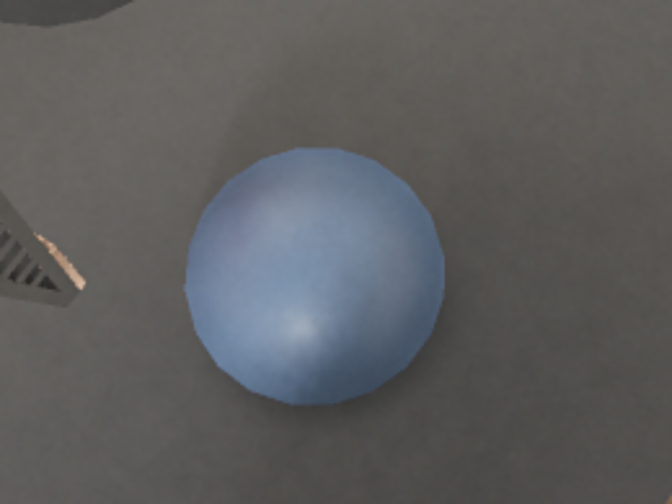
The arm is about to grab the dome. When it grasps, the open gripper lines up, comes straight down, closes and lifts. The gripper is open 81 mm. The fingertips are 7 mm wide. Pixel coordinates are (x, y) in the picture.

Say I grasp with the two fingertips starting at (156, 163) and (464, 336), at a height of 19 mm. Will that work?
No.
